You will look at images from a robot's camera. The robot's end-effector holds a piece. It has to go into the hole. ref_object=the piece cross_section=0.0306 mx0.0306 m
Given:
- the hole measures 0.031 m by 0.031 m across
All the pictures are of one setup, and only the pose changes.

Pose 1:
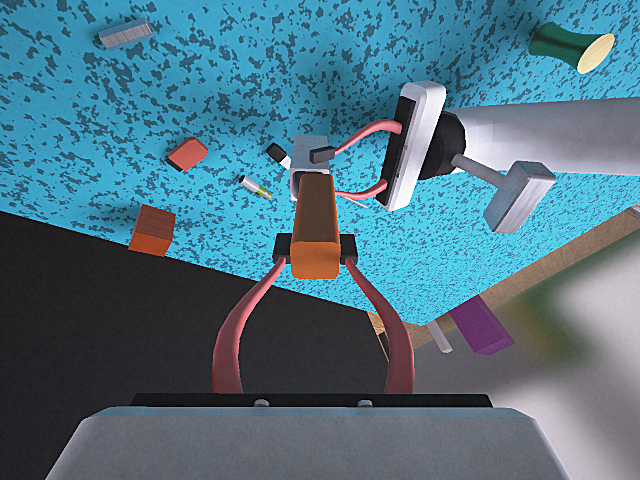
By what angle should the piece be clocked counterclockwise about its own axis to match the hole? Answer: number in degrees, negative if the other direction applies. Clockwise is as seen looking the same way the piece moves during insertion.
-2
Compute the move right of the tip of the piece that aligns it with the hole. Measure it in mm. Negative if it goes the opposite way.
-7.6
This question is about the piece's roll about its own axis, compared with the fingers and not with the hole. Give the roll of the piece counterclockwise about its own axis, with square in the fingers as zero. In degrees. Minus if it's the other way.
0
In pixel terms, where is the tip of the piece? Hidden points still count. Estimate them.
(316, 189)
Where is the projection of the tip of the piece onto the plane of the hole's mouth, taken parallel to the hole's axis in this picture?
(316, 185)
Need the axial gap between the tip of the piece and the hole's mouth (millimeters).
6.1

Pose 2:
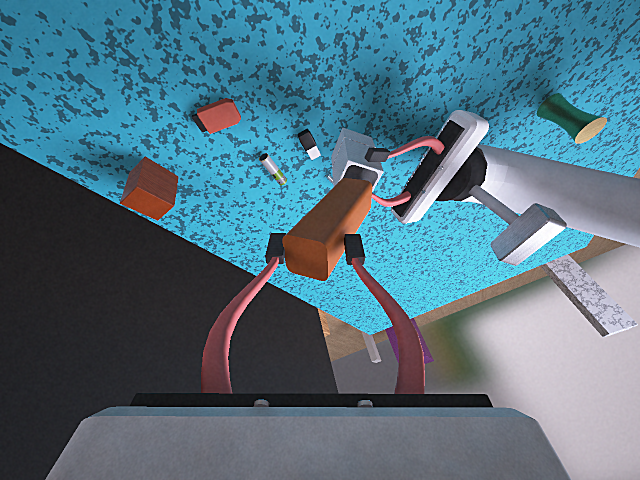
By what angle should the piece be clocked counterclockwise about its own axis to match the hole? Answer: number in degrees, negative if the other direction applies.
-23
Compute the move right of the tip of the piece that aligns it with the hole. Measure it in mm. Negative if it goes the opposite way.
4.7
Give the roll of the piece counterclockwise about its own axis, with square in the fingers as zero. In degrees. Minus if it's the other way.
4
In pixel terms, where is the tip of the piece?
(355, 195)
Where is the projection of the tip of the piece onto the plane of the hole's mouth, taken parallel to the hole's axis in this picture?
(353, 186)
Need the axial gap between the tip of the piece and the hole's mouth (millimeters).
14.7

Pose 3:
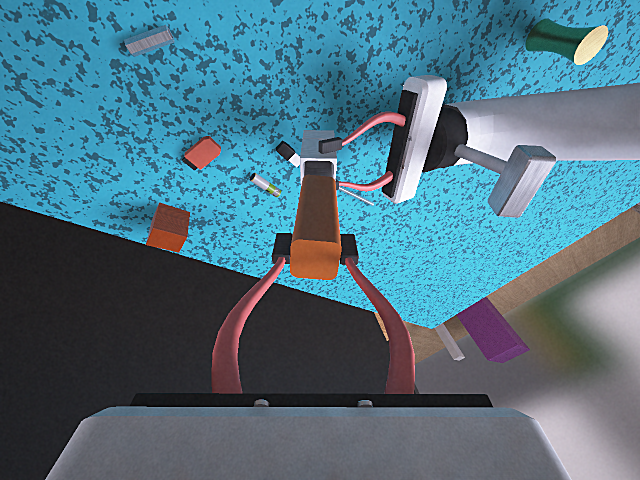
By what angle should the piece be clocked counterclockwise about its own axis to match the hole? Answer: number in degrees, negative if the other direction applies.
4
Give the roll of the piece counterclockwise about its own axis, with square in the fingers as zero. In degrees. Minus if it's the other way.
-4
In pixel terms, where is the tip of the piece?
(318, 191)
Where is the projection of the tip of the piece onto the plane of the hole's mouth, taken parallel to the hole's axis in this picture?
(318, 178)
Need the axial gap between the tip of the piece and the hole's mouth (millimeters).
25.2

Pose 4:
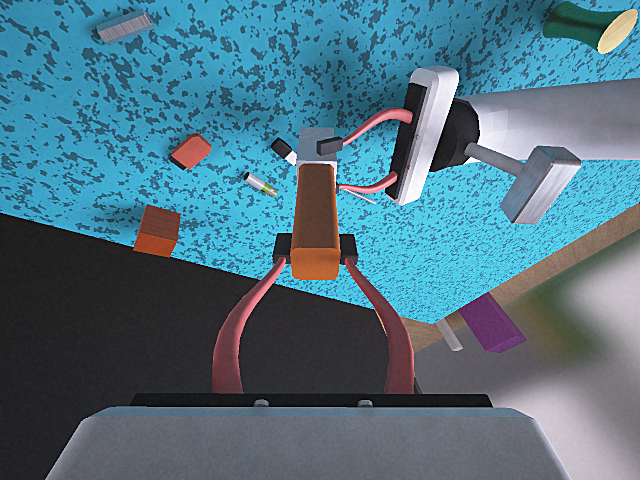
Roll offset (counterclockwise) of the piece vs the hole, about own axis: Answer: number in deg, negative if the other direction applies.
0
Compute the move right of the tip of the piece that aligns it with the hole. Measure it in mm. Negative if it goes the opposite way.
0.0
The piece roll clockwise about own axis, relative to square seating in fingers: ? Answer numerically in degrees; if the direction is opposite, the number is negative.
0
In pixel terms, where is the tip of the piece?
(316, 179)
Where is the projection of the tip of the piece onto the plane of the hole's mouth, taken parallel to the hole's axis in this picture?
(316, 179)
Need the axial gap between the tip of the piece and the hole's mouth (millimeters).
0.2

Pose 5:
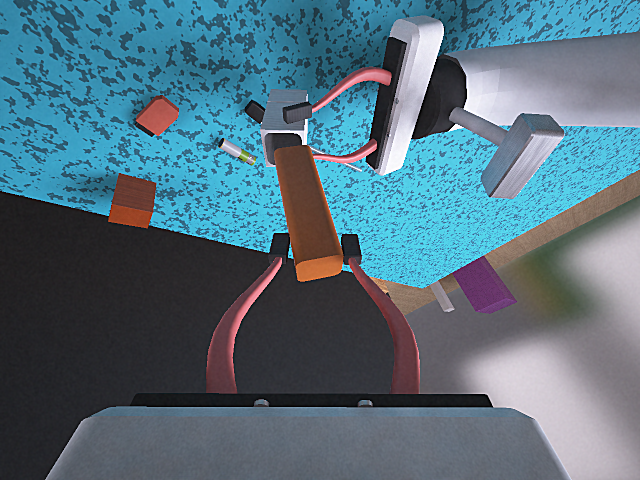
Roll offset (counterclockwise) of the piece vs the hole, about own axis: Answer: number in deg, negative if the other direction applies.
1
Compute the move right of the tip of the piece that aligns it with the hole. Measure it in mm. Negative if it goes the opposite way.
-8.9
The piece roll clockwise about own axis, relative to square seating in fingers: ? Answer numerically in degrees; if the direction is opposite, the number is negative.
0
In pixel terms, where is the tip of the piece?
(293, 161)
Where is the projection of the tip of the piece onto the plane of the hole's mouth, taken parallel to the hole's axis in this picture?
(294, 154)
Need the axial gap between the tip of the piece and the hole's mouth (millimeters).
9.8

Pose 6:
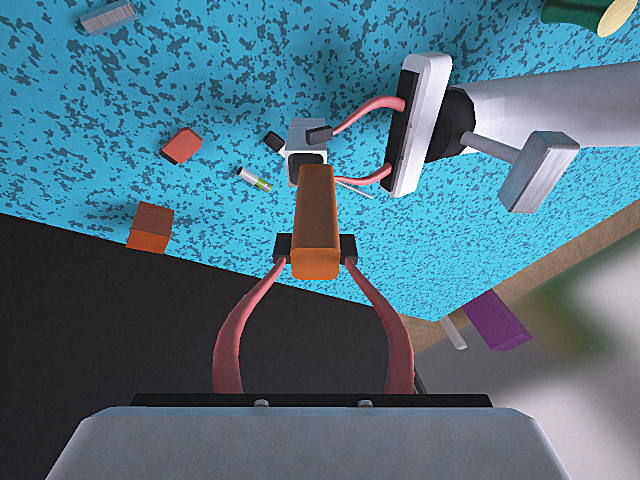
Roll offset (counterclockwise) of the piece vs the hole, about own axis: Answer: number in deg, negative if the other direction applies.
-1
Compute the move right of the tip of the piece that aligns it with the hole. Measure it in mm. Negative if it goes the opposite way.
-9.5
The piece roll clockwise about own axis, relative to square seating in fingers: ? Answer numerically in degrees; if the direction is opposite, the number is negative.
0
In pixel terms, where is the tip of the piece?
(316, 179)
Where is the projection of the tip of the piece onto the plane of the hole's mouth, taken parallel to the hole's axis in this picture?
(316, 178)
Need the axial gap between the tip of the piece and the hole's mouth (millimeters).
0.7

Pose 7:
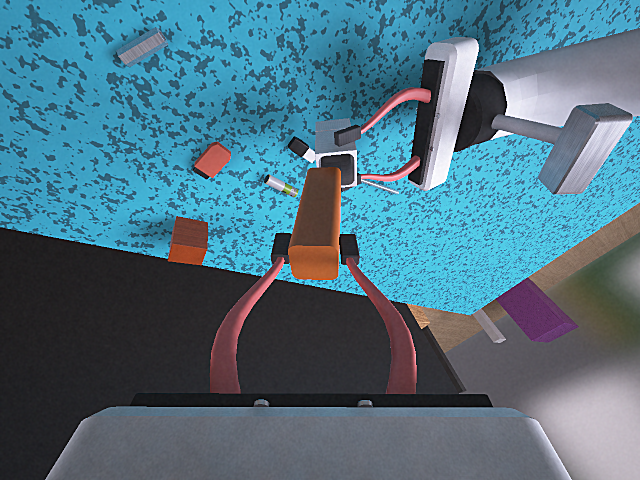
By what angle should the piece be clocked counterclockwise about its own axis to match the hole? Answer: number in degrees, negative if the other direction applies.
3
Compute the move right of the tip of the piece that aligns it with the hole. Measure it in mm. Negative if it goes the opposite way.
12.0
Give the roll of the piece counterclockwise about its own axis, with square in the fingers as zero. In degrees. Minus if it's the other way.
5
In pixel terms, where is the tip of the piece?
(324, 182)
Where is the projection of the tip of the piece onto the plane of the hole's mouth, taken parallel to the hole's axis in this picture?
(324, 181)
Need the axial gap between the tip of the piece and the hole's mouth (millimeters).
1.8

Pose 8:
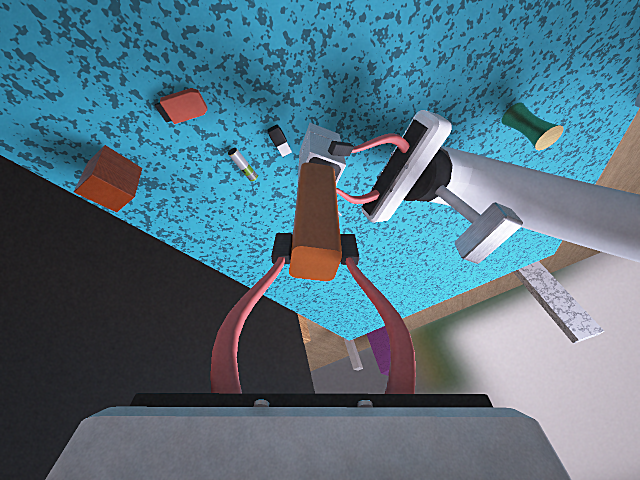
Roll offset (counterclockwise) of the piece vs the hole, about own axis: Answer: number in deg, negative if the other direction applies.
11
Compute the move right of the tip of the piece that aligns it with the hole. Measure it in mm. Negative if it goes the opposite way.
5.0
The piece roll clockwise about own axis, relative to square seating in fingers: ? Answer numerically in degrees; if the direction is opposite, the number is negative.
9
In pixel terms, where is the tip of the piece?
(315, 179)
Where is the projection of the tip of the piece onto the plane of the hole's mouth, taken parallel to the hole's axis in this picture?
(315, 173)
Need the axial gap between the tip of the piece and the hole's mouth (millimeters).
10.3
